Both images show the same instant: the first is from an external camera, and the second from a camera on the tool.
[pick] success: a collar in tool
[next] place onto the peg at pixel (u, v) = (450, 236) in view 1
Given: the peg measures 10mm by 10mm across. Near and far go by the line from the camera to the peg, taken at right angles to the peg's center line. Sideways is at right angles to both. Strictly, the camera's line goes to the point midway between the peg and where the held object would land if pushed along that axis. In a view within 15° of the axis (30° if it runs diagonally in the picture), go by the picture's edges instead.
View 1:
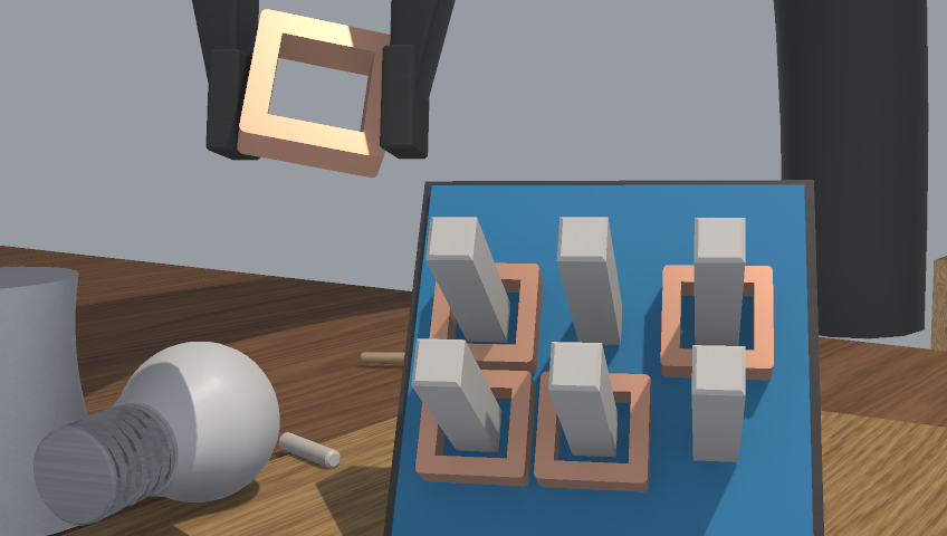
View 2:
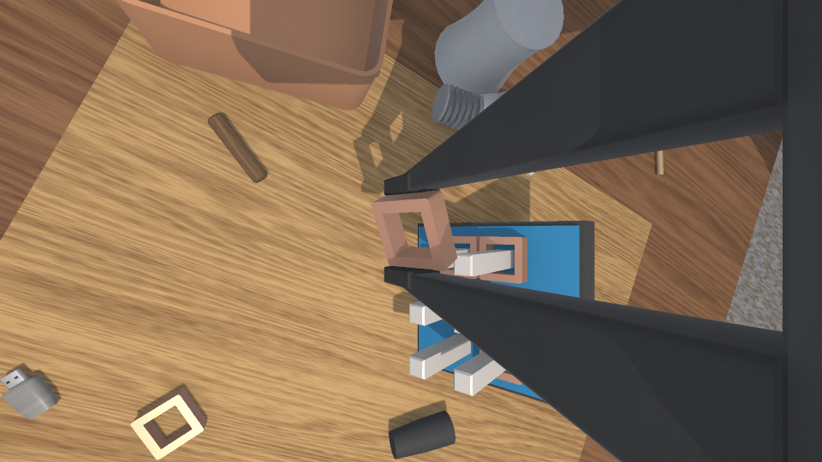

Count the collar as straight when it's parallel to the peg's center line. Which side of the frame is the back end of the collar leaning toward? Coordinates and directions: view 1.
Right
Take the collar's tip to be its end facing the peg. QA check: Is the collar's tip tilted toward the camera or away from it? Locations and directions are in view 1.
The tip is tilted 11.9° away from the camera.
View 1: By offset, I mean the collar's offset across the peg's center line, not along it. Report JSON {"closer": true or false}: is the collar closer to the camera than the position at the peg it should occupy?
{"closer": false}
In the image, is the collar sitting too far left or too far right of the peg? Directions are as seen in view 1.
Left
